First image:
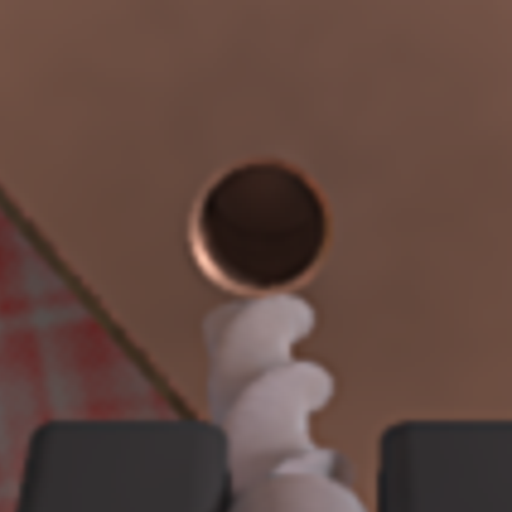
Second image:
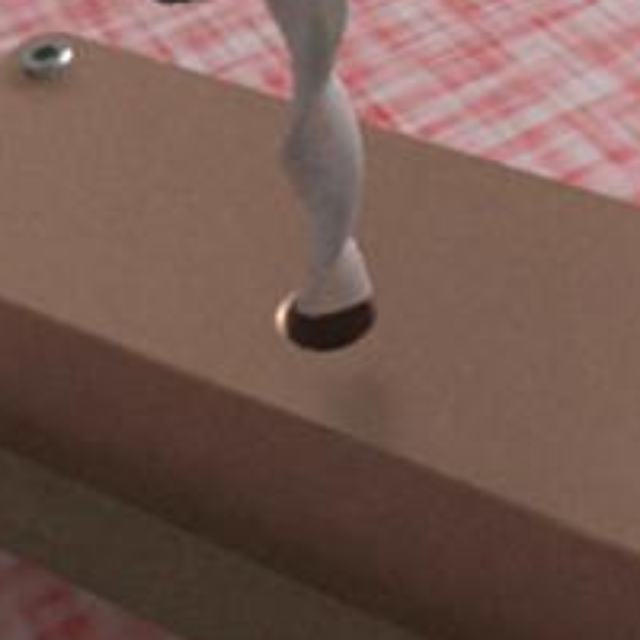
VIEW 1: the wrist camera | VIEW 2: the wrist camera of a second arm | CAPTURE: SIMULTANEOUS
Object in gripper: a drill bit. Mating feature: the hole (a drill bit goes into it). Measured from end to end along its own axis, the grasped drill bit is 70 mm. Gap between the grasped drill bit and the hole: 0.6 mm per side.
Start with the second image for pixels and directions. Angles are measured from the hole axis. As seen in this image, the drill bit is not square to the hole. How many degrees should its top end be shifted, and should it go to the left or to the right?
3 degrees, to the left
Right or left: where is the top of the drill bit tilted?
right
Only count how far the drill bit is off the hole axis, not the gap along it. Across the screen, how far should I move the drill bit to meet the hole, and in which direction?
0.7 mm to the left
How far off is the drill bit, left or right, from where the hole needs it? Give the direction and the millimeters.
0.7 mm right
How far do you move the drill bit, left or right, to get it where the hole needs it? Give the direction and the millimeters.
0.7 mm left
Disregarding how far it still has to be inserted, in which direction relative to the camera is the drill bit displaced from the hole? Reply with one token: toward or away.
toward
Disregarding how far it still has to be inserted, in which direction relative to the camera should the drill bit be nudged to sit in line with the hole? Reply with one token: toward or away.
away
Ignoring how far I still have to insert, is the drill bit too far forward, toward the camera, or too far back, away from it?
It's too far forward.
